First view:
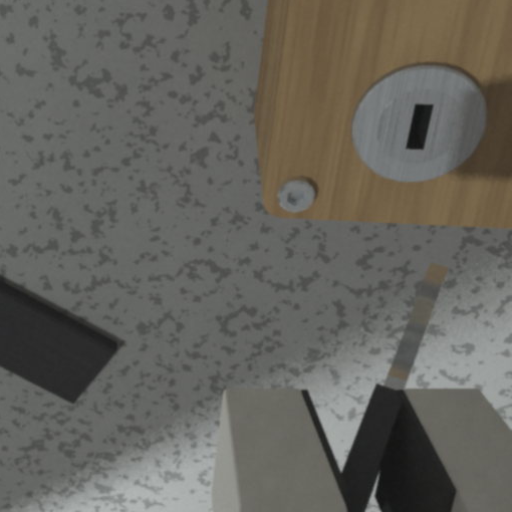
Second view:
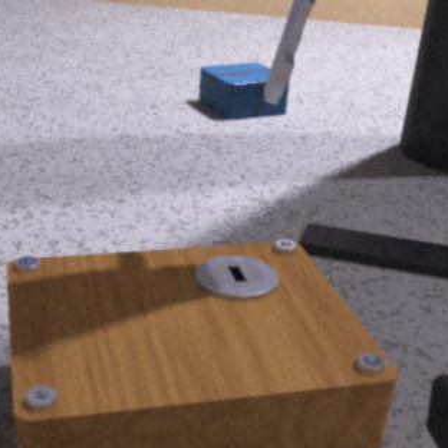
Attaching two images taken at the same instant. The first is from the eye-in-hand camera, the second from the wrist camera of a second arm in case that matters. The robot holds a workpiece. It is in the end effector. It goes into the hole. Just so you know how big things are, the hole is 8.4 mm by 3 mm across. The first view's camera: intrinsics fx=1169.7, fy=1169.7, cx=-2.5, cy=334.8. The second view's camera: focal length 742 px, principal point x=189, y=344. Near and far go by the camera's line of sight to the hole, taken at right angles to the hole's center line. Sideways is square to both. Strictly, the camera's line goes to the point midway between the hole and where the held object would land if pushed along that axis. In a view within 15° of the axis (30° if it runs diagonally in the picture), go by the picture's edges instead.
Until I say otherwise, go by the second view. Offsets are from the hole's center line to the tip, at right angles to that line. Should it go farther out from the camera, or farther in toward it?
Farther in toward the camera, 1.4 mm.
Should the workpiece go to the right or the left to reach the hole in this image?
The left
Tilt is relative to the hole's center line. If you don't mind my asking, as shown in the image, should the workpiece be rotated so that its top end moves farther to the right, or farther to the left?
Its top end should move 14° farther to the left.
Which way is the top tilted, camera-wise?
Away from the camera.
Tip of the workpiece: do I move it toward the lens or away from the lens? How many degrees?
Away from the lens, 23°
